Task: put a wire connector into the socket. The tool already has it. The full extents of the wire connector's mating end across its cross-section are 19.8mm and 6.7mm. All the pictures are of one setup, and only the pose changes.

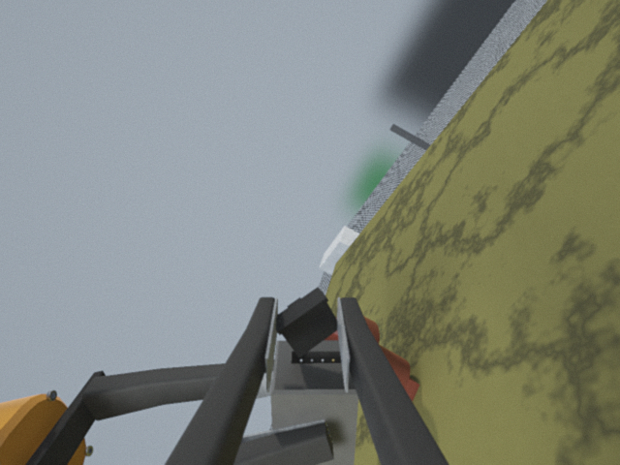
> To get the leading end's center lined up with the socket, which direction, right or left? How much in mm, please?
right, 0.2 mm

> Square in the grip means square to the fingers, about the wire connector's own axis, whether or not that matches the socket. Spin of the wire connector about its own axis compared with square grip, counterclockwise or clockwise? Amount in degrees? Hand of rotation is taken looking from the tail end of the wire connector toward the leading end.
counterclockwise, 27°

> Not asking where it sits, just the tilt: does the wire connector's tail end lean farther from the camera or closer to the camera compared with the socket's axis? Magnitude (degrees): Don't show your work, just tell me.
closer, 19°

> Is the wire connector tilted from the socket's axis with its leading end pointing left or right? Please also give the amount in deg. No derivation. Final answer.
right, 22°

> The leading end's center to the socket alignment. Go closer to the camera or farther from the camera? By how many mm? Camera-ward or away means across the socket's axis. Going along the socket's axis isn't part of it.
closer, 2.5 mm

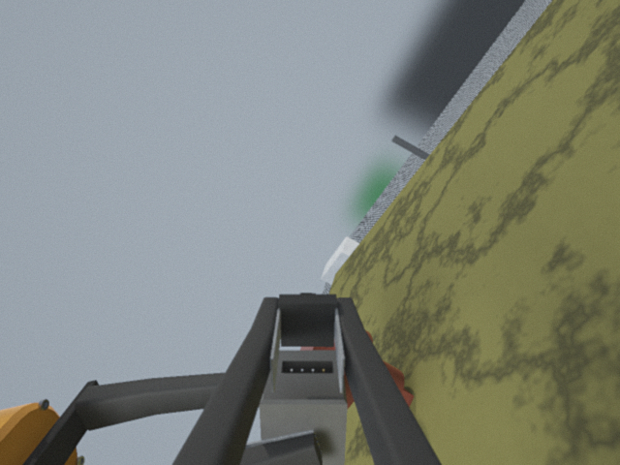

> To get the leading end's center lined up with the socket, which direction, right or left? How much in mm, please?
0.0 mm

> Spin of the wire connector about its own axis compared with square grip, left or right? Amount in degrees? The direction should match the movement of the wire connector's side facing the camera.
0°

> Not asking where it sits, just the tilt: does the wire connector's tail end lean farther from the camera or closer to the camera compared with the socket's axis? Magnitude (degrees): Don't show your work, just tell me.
0°

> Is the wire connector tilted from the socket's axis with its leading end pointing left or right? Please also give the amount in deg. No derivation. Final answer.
0°

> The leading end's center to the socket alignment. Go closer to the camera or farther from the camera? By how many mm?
0.0 mm

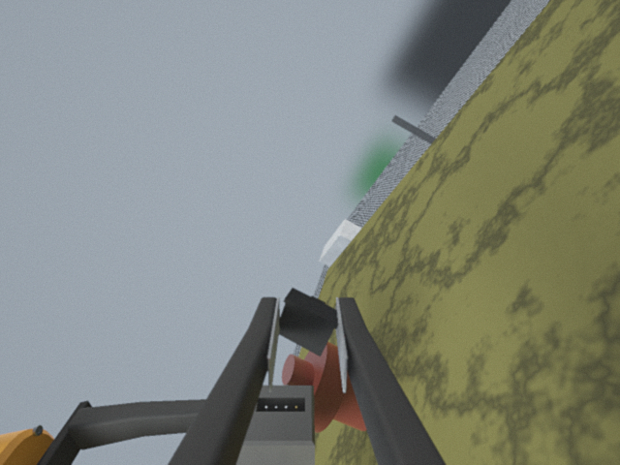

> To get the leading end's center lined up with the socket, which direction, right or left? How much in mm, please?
left, 8.2 mm

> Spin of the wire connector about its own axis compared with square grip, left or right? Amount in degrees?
left, 22°

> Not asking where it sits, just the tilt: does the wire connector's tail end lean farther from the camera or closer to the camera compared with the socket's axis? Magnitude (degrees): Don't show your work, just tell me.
closer, 12°

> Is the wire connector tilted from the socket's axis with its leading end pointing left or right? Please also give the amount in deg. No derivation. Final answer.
left, 16°

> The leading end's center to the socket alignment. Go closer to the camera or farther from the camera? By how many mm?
closer, 1.0 mm

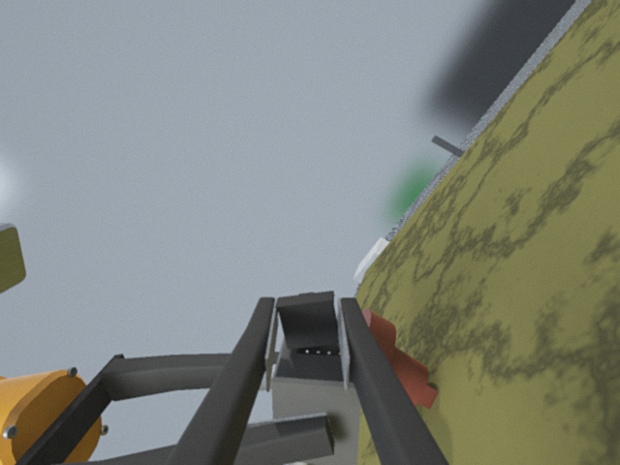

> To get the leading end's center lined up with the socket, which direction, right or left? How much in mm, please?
right, 3.8 mm

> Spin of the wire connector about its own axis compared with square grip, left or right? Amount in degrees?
left, 6°

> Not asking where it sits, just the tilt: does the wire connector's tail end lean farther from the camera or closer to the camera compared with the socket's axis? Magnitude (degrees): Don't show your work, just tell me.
farther, 1°

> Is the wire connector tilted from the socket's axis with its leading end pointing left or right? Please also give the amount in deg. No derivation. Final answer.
right, 11°

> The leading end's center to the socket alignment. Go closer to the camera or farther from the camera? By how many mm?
closer, 0.4 mm
